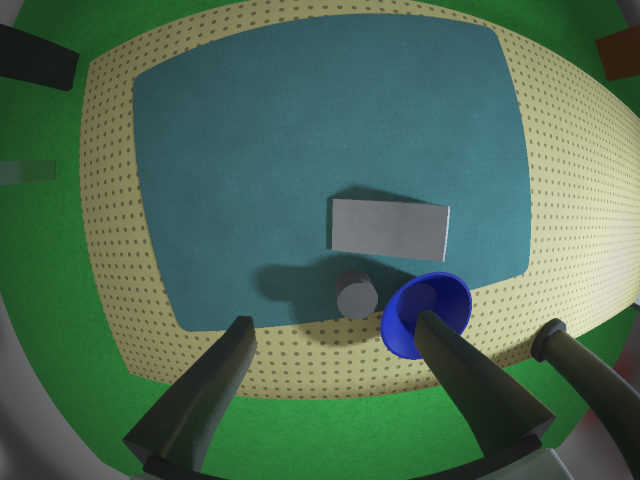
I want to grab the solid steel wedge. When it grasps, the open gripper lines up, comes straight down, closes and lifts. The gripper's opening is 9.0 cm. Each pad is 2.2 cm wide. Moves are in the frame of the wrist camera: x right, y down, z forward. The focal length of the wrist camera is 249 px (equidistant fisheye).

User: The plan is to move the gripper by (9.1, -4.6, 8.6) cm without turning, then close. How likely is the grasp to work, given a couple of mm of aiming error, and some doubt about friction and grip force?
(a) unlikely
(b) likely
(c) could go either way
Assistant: a

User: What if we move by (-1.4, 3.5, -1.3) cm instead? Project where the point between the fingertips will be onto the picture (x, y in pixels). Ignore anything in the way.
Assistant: (310, 399)

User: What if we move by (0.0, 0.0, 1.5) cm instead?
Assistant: (335, 324)
